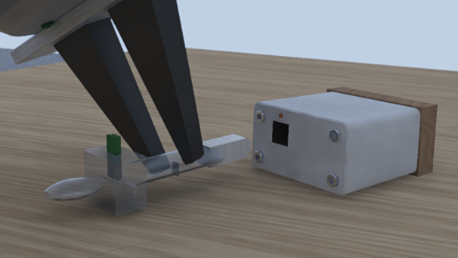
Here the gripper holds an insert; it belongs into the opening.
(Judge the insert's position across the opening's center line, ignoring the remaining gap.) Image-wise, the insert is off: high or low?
Low

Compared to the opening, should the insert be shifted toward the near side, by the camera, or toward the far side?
Toward the near side, 9.8 mm.

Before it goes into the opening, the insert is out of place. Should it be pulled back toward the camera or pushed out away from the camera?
Pulled back

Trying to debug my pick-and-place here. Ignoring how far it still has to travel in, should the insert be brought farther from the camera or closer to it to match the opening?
Closer

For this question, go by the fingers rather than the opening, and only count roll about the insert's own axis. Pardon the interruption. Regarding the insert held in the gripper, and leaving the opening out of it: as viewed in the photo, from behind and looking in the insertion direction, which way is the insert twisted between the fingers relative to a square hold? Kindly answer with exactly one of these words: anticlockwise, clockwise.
clockwise

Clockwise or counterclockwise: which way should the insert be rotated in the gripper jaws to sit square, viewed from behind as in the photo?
Counterclockwise

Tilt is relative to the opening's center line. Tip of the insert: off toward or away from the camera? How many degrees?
Toward, 3°

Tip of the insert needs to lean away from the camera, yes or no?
Yes

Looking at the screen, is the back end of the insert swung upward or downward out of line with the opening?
downward

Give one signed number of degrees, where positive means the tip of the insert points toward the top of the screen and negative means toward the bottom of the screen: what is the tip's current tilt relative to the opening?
3
